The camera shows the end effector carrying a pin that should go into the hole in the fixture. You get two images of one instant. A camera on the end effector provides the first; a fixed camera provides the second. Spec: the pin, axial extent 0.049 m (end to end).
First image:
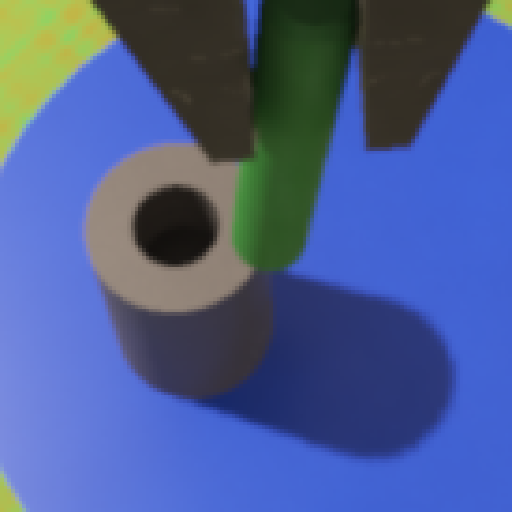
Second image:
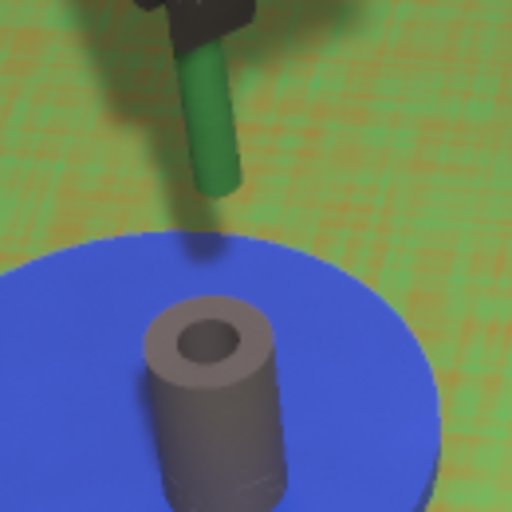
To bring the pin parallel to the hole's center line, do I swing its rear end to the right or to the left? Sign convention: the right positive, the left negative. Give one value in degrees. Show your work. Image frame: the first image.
Tip at (269, 239)
30 mm back along its center line: (292, 106)
If it were straight, that would be at (261, 104)
The difference has a component of 30.6 px to the right
At about 11.49 px/mm, that's 30.6 / 11.49 = 2.7 mm
Its rear end leans asin(2.7 / 30) = 5° that way, so its tip points to the left
Answer: -5
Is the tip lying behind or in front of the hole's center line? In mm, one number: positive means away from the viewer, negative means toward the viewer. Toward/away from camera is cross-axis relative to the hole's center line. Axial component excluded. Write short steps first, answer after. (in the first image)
The first image: tip at (269, 239), hole at (175, 225)
The second image: tip at (219, 186), hole at (208, 341)
Let g be the gap along the axis, d the offset away from the first image's camera, and s the offset to the right in the first image
s ≈ 10.1 mm
In the first image it looks -3.2 mm out along the axis: 0.4 g + 0.91 d - 0.06 s = -3.2
In the second image it looks 24.9 mm out along the axis: 0.72 g - 0.36 d + 0.6 s = 24.9
Solving: g = 20.3 mm, d = -11.8 mm
Answer: -11.8
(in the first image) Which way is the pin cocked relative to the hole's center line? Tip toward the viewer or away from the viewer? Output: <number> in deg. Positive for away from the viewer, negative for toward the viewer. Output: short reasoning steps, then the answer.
If it were straight, the pin would be seen about 23° from end-on
It's seen about 23° from end-on
Its rear end leans 23 - 23 = 0°
Answer: 0
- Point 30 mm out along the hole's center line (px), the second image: (191, 206)
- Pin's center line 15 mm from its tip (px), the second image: (207, 111)
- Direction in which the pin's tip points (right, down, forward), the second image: [0.12, 0.66, 0.74]
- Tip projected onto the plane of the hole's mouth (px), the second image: (229, 277)
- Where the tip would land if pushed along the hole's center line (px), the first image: (272, 307)
